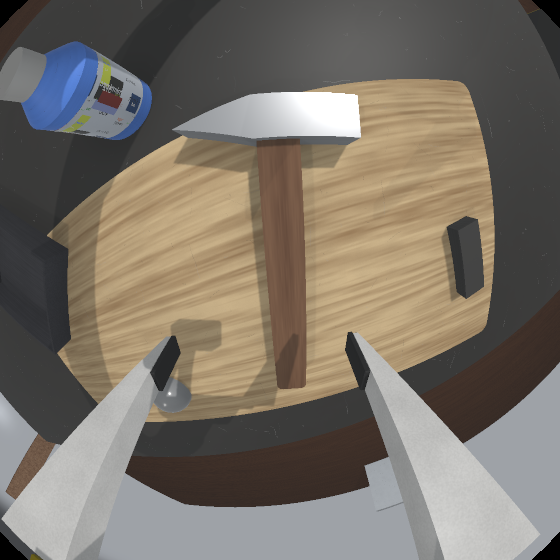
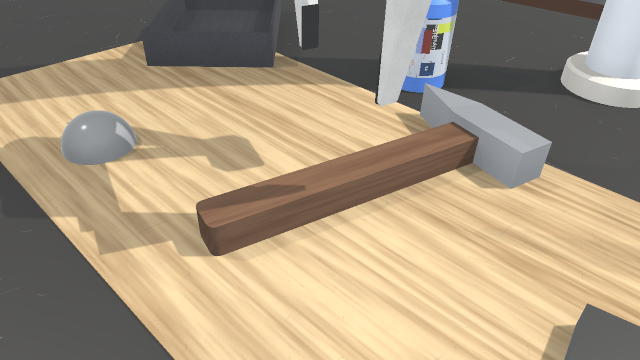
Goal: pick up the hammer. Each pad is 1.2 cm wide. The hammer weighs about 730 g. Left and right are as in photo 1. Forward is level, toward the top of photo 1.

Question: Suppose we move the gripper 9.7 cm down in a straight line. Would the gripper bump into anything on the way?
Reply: Yes.
